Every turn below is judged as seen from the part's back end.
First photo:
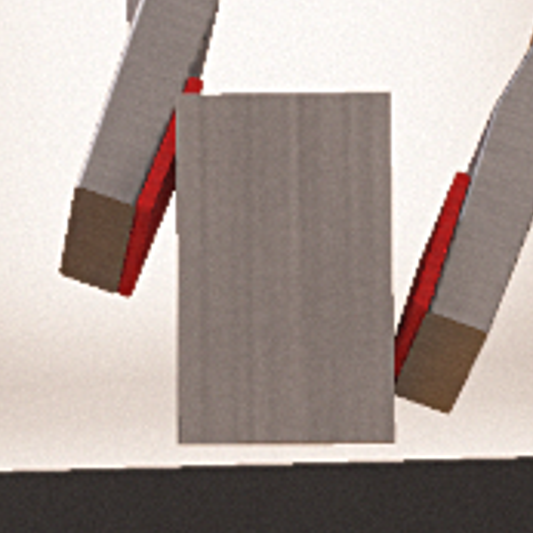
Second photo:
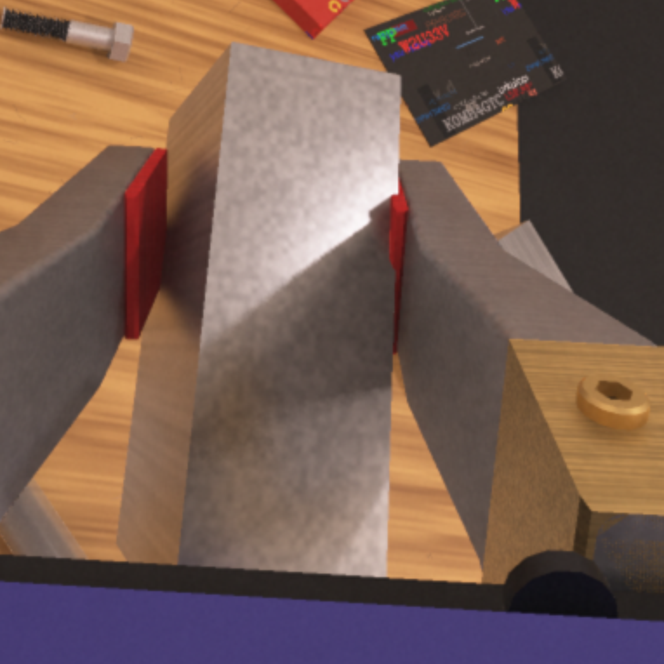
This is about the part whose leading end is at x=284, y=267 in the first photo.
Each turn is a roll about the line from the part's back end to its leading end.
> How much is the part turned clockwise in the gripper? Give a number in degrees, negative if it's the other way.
20
